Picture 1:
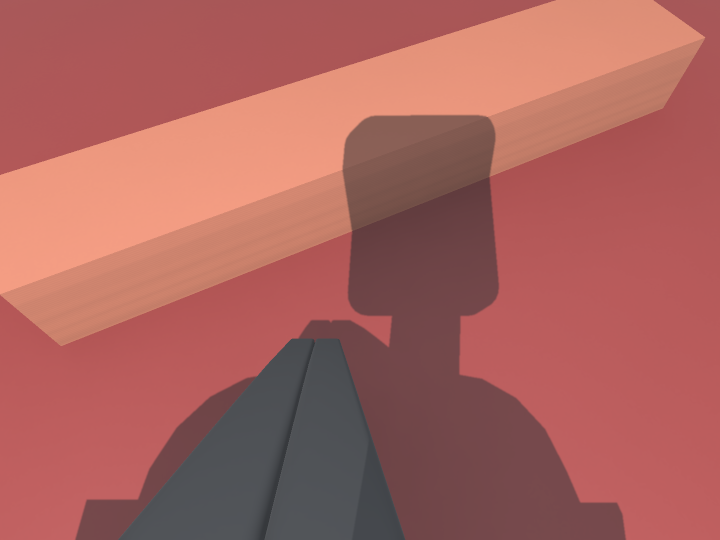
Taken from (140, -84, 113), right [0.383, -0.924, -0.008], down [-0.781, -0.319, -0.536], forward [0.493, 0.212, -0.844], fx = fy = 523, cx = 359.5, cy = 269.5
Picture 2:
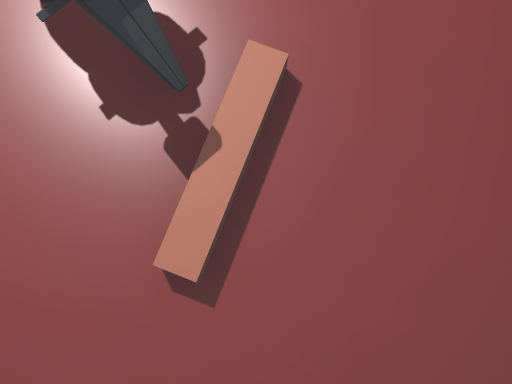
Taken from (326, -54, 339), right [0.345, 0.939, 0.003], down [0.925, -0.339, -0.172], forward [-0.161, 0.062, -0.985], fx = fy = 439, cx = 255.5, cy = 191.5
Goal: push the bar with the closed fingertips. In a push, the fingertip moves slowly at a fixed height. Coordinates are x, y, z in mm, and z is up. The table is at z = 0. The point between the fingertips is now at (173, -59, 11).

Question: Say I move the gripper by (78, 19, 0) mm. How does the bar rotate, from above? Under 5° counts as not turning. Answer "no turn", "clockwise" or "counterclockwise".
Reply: clockwise
